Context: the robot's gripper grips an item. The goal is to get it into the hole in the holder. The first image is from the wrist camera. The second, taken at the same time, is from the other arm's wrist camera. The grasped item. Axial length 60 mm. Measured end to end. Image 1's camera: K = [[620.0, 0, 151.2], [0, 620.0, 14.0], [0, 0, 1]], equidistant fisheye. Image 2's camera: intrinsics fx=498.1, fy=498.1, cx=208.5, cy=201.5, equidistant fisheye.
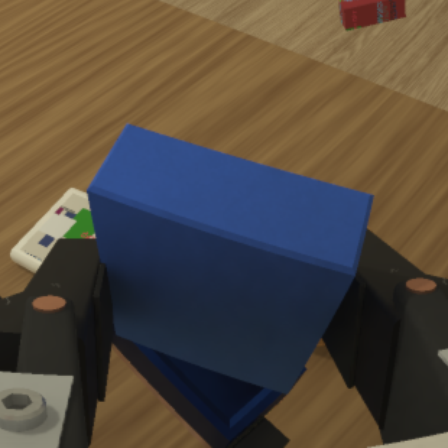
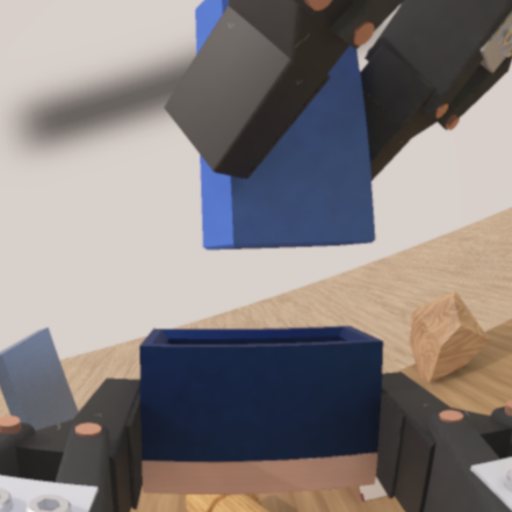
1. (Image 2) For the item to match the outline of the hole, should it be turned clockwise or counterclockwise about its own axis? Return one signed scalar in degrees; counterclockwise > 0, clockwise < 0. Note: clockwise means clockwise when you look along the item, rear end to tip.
-26
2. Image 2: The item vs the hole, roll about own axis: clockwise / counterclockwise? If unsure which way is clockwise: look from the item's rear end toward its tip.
counterclockwise
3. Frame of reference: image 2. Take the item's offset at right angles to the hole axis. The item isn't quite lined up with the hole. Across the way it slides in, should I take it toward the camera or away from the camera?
away
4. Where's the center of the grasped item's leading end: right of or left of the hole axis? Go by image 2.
right
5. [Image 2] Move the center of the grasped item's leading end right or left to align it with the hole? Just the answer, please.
left
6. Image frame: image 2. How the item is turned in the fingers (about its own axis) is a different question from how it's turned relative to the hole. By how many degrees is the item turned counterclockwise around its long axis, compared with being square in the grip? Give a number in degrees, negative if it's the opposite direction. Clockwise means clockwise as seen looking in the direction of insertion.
-24
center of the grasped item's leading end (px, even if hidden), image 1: (211, 340)
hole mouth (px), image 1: (197, 334)
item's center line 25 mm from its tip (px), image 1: (218, 294)
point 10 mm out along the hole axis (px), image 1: (199, 321)
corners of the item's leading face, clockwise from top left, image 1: (143, 289), (301, 341), (284, 391), (120, 334)
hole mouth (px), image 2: (258, 336)
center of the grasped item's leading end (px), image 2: (293, 246)
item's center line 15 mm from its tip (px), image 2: (290, 182)
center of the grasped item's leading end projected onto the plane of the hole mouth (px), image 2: (293, 338)
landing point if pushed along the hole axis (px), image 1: (205, 366)
